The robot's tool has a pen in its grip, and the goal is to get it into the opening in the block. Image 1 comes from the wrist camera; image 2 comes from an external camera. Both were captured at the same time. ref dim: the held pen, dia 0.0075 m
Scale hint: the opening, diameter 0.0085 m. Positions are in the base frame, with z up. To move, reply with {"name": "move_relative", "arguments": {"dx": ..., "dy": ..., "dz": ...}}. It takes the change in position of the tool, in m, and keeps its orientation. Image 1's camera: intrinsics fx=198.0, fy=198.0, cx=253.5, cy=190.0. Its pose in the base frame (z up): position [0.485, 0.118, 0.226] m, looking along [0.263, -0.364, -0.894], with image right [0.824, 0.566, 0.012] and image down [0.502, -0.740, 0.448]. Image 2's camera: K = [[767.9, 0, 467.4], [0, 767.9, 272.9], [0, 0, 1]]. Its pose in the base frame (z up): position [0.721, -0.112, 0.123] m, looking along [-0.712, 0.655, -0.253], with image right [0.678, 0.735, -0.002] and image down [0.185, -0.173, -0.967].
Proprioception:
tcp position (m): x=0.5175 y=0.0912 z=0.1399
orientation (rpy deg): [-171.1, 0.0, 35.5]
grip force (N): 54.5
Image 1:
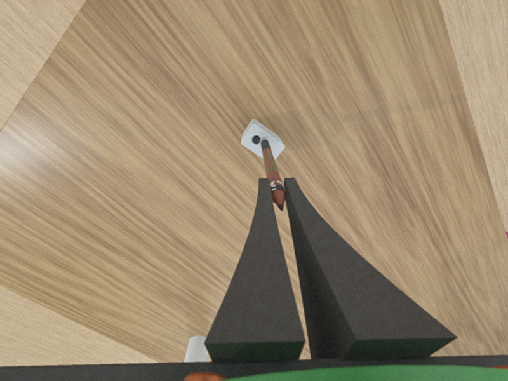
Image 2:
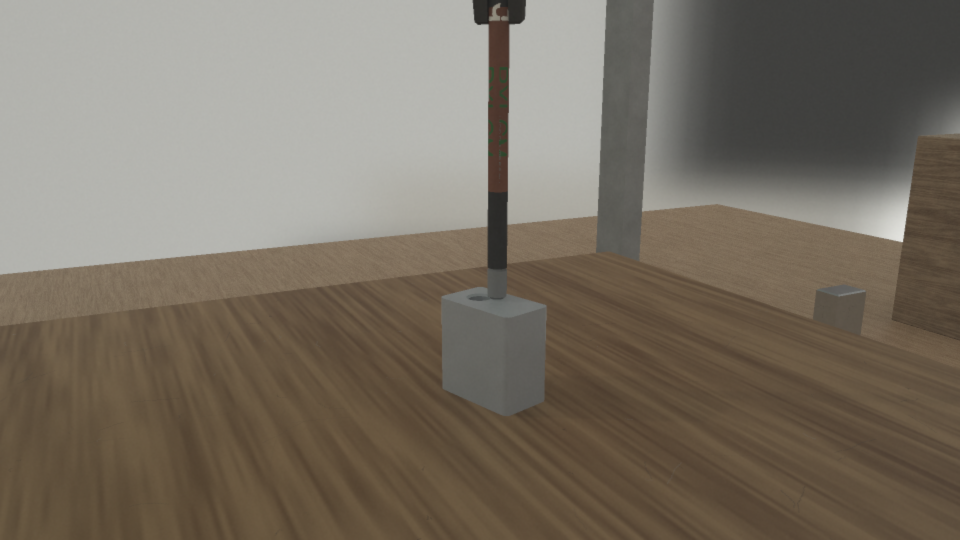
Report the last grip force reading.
54.5 N
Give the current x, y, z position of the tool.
x=0.5175 y=0.0912 z=0.1399
